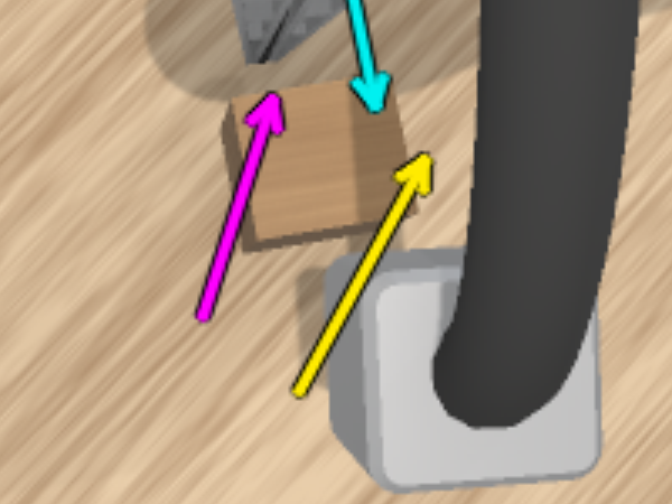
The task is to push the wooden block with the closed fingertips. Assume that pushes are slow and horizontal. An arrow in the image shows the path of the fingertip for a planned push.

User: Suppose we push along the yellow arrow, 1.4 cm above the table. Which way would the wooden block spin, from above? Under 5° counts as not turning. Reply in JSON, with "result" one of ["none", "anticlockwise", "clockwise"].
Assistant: {"result": "anticlockwise"}

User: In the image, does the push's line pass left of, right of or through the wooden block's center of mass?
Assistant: Right of it

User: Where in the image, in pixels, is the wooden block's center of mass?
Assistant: [312, 168]

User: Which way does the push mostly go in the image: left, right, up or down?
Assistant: up
